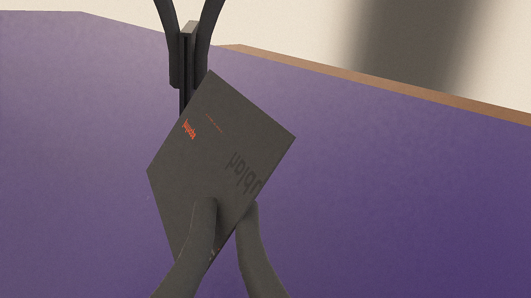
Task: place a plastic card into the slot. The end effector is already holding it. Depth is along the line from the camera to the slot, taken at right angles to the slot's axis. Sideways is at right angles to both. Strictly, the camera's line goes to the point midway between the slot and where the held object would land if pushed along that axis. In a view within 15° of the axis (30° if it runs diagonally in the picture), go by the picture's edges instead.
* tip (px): [177, 120]
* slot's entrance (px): [185, 94]
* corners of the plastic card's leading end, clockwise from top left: [207, 71], [209, 72], [149, 168], [147, 167]
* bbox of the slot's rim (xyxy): [183, 40, 186, 143]
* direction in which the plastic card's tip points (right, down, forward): [-0.38, -0.37, 0.85]
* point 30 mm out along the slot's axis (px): [176, 116]
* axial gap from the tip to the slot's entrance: 21 mm
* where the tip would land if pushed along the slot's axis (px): [183, 105]
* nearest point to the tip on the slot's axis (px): [179, 108]
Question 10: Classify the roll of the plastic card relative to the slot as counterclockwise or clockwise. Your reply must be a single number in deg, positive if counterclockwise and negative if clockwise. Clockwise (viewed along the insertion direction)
-32
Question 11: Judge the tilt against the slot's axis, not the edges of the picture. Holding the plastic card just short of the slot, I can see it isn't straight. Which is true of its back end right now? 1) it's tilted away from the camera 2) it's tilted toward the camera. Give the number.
2
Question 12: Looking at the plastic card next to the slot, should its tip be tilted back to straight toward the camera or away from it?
Its tip should be tilted back toward the camera.
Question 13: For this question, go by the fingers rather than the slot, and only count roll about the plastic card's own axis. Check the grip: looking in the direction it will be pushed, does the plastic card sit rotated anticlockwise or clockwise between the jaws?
It sits rotated clockwise between the jaws.
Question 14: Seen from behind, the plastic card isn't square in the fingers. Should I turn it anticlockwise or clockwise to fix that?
anticlockwise
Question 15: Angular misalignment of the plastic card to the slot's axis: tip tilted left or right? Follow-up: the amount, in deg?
left, 16 deg
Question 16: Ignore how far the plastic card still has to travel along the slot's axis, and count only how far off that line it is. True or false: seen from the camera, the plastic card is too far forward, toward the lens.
False
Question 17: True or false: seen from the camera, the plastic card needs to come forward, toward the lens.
True
